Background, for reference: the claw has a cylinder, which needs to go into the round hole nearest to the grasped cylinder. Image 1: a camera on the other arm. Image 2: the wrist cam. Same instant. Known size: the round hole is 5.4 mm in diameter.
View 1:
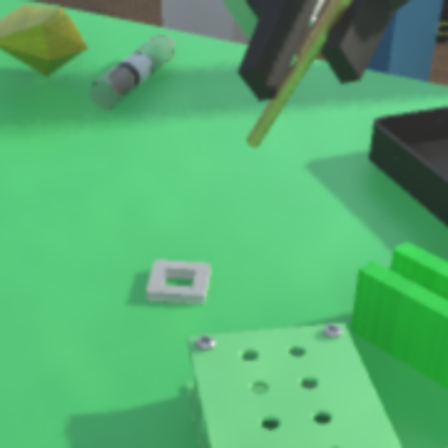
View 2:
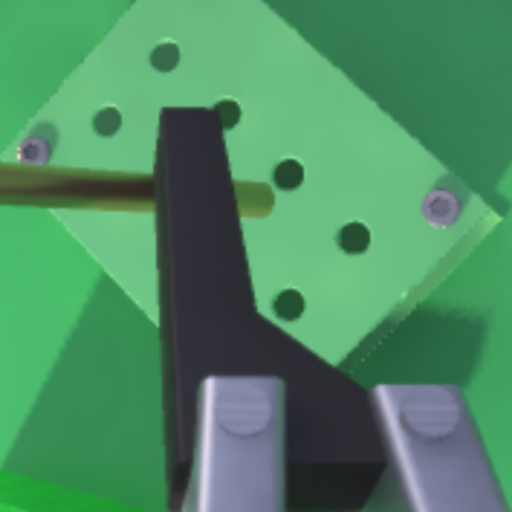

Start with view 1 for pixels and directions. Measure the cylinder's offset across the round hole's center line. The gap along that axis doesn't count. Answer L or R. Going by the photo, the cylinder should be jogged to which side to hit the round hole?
R
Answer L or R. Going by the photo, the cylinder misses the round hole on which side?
L
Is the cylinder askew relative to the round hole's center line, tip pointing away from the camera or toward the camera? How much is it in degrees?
Away, 14 degrees
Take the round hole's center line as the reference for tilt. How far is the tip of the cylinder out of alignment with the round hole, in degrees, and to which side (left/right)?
24 degrees, left
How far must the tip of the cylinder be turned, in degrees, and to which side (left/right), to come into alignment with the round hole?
24 degrees, right
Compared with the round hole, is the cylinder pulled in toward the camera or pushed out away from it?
Pushed out
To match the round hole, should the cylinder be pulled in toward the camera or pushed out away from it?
Pulled in
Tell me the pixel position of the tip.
x=252, y=142
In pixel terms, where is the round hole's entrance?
x=249, y=355
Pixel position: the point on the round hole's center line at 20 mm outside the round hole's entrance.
x=251, y=303
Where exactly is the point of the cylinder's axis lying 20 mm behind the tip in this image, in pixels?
x=287, y=87
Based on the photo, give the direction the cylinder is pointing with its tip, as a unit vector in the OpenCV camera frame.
[-0.42, 0.56, 0.72]
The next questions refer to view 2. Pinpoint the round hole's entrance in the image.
x=353, y=237
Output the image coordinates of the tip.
x=262, y=200
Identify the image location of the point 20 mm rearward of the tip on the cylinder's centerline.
x=127, y=191
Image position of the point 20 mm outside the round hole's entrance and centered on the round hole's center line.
x=328, y=226
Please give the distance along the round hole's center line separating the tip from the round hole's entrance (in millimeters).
71.2 mm
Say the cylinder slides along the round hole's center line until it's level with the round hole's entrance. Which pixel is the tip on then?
x=375, y=247
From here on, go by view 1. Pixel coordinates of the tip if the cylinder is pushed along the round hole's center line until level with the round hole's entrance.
x=243, y=347
